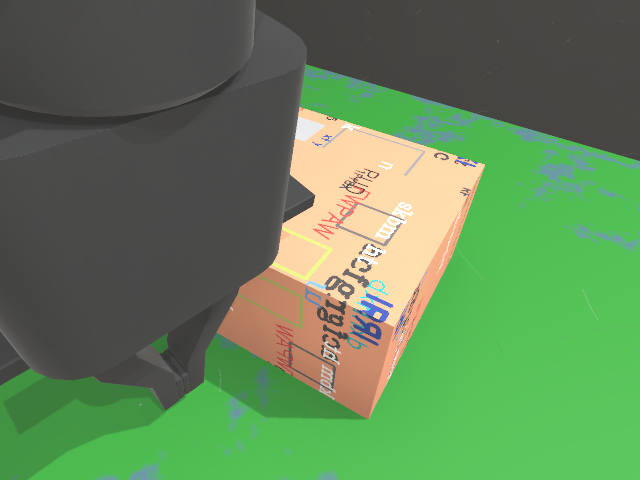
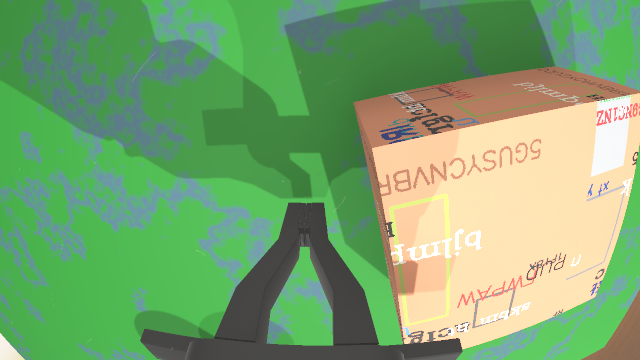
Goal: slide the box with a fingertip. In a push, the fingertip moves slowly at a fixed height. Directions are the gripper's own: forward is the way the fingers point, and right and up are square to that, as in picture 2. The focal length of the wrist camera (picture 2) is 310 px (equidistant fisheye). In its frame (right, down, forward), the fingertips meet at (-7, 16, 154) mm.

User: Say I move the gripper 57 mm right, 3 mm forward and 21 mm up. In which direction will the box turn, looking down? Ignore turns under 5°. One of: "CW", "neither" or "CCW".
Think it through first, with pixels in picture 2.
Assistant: The push goes from (306, 212) to (424, 173).
In picture 2, it goes mostly right.
The center of mass is at (500, 211). Projected to the push's height, it's at (485, 194).
The push's line passes above the center of mass.
Pushing right, above the center of mass, turns it clockwise.
Answer: CW
